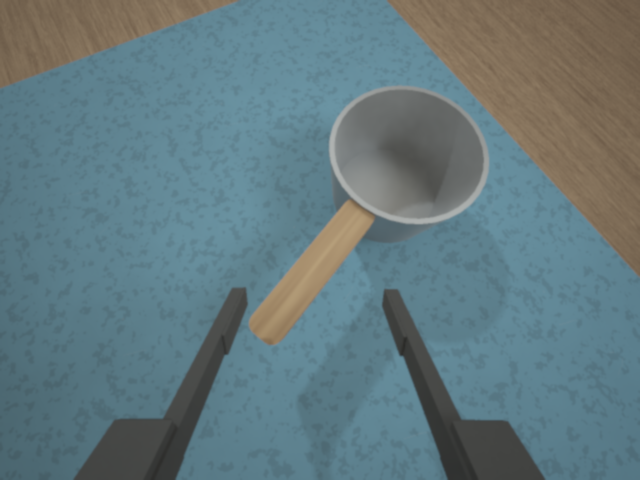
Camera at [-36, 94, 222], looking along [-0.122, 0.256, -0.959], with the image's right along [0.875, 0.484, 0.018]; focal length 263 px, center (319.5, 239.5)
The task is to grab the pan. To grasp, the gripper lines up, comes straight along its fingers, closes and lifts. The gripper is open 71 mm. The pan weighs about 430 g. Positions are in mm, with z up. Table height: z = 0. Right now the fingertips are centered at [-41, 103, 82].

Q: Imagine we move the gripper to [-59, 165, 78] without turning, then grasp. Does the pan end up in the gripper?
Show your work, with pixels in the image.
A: Open fingertips: [280, 189] and [397, 191]
Their height above the table: 78 mm
Way in: clear.
Between the pads: nothing. They close 9 mm short of it.
Answer: No.

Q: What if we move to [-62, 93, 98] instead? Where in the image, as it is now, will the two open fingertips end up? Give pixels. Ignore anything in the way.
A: [190, 289] and [342, 291]

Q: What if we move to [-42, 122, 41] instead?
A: [275, 275] and [378, 276]

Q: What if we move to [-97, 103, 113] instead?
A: [121, 226] and [284, 228]

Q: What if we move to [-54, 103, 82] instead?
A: [226, 283] and [360, 285]

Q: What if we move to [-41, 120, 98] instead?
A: [259, 261] and [406, 263]

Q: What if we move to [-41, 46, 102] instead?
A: [153, 420] and [334, 421]

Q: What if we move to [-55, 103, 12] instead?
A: [254, 294] and [344, 295]

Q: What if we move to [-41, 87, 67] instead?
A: [237, 323] and [364, 324]
